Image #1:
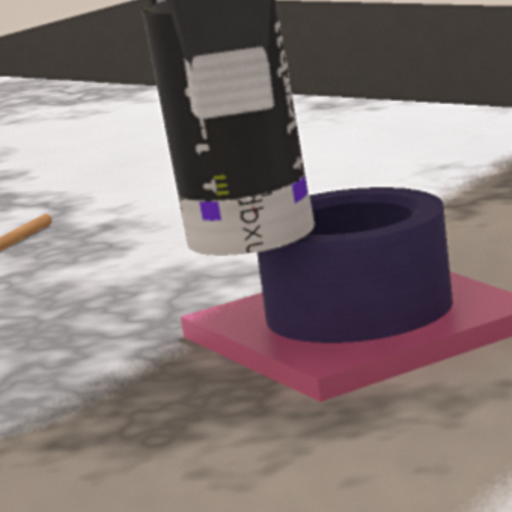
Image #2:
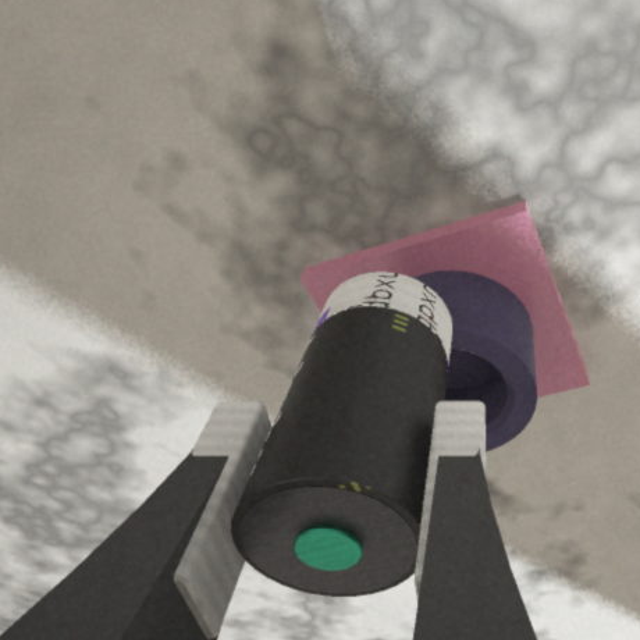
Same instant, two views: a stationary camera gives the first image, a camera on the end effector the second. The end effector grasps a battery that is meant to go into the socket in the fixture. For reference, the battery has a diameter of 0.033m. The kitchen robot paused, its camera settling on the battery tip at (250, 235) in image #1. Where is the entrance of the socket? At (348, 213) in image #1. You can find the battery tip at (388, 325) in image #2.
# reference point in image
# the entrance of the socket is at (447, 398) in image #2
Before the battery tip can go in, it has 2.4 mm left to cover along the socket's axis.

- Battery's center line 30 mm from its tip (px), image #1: (230, 122)
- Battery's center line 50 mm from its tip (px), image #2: (344, 489)
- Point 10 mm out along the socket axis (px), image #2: (445, 425)
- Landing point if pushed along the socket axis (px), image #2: (389, 319)
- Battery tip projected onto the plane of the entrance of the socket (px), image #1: (252, 244)

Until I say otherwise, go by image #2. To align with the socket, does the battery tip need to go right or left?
Right

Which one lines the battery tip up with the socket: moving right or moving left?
Right

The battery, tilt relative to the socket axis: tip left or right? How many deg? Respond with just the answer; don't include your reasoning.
Right, 0.4°

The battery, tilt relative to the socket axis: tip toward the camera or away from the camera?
Away

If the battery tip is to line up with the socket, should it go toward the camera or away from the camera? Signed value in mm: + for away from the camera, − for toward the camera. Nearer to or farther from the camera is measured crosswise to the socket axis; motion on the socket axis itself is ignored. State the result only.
+26

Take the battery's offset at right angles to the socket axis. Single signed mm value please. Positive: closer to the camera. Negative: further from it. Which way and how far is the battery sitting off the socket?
26

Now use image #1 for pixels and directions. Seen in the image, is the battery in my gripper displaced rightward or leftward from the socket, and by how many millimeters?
Leftward, 26 mm

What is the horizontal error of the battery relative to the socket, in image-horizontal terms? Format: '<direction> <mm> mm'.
left 26 mm

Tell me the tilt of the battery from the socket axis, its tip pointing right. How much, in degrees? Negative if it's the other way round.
+2.3

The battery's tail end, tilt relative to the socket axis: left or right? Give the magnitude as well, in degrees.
Left, 2.3°
